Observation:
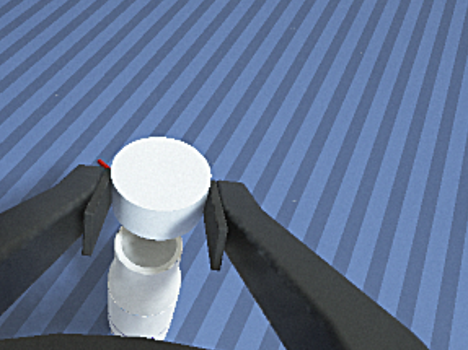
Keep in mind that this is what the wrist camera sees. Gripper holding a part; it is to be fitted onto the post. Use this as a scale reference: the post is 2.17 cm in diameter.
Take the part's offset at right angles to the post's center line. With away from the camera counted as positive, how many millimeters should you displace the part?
-5.2 mm
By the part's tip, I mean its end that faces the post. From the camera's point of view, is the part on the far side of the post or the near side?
The far side
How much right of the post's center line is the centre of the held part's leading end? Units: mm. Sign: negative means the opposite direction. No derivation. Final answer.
1.1
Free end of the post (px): (148, 243)
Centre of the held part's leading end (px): (157, 202)
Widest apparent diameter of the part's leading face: 92 px
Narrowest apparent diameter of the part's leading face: 71 px
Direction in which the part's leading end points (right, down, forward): [-0.07, 0.63, 0.78]
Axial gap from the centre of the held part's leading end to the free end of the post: 15.3 mm
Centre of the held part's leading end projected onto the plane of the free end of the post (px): (154, 229)
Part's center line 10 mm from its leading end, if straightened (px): (160, 181)
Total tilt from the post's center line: 3°
